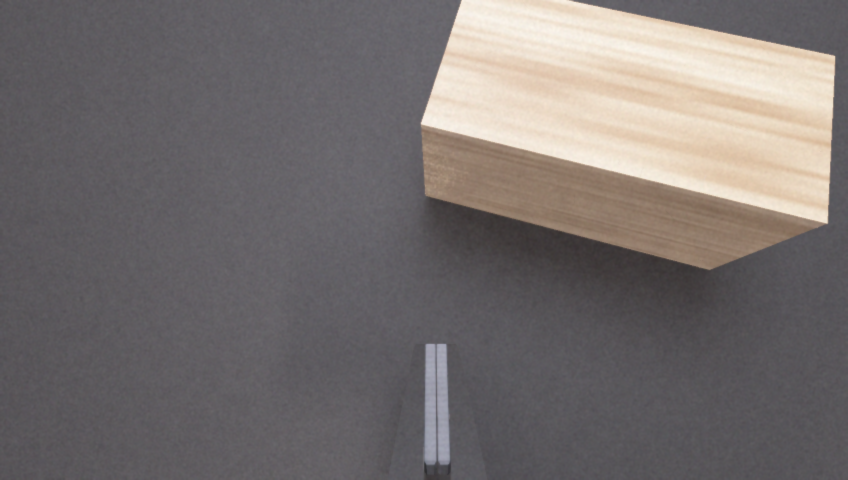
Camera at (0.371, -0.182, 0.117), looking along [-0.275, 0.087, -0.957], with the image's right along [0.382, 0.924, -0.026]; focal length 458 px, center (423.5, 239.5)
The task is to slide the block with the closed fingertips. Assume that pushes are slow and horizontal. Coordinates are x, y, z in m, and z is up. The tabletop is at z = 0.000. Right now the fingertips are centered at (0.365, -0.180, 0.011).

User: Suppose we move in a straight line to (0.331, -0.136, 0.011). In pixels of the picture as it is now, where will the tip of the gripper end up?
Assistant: (542, 152)

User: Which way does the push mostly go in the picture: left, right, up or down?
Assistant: up

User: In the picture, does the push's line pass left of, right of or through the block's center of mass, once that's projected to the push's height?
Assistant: Left of it

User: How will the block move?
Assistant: It slides, and turns clockwise by about 15° (seen from above).
